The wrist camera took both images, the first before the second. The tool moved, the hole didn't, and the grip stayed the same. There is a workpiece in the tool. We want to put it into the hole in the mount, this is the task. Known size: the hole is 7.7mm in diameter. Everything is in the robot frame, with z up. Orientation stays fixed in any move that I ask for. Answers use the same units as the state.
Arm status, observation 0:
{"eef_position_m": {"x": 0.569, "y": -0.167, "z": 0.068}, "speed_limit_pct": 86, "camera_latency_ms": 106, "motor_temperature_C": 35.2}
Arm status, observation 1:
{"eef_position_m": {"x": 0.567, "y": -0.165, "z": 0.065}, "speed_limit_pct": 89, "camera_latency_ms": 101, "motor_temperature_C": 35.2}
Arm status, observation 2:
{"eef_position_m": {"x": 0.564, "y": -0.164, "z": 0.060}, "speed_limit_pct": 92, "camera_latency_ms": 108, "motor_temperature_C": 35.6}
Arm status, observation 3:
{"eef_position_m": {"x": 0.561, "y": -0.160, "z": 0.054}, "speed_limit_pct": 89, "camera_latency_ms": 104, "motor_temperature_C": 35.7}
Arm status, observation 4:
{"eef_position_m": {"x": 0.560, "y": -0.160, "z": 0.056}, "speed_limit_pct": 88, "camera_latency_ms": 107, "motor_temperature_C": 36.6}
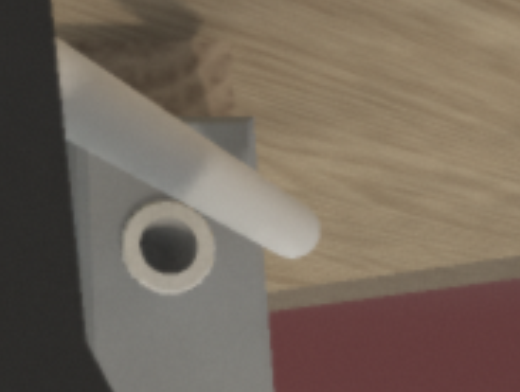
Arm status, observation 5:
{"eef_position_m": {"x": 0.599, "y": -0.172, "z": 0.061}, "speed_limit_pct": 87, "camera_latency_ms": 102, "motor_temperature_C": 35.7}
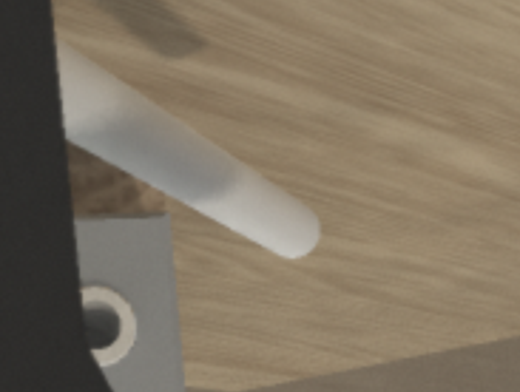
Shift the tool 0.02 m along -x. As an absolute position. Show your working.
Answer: Now at {"x": 0.599, "y": -0.172, "z": 0.061}
Move by {"x": -0.020, "y": 0.000, "z": 0.000}
x: 0.599 - 0.020 = 0.579
y: -0.172 + 0.000 = -0.172
z: 0.061 + 0.000 = 0.061
So: {"x": 0.579, "y": -0.172, "z": 0.061}
